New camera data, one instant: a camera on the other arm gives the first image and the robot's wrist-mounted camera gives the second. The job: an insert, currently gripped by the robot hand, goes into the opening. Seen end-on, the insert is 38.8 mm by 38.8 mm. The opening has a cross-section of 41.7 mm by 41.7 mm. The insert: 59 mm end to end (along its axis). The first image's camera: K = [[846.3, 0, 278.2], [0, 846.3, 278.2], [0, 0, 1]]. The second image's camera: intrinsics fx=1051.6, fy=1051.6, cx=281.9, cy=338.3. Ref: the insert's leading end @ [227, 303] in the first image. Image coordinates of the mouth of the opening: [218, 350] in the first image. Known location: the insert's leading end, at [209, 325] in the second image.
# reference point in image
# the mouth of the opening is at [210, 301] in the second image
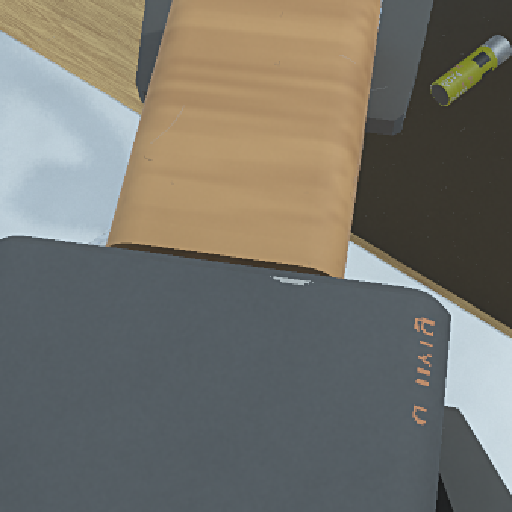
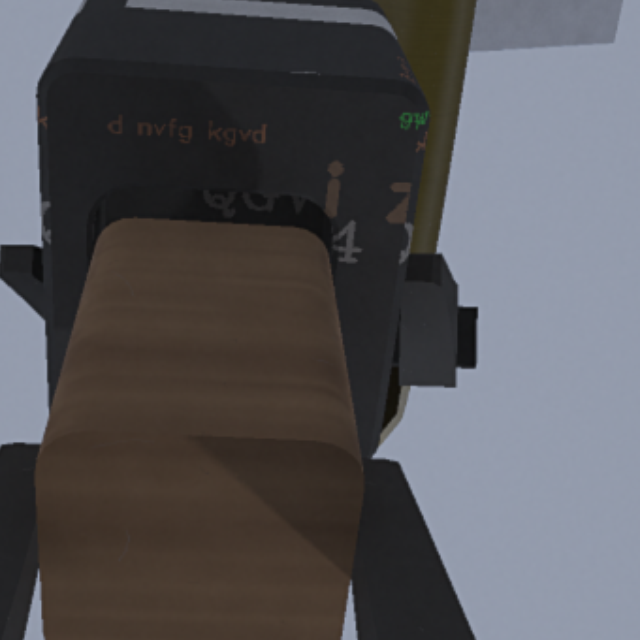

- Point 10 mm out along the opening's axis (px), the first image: [229, 296]
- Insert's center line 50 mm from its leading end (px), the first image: [273, 74]
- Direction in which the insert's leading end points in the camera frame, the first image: [-0.16, 0.90, -0.41]
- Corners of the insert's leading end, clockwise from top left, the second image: [94, 215], [333, 229], [310, 422], [96, 412]
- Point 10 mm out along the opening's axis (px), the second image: [209, 329]
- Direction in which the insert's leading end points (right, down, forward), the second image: [-0.03, -0.51, 0.86]
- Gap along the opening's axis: 8.7 mm
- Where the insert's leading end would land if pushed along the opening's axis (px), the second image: [210, 301]
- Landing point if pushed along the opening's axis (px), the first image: [218, 350]
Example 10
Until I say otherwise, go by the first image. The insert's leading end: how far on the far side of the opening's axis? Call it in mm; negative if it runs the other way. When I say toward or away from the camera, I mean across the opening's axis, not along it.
0.0
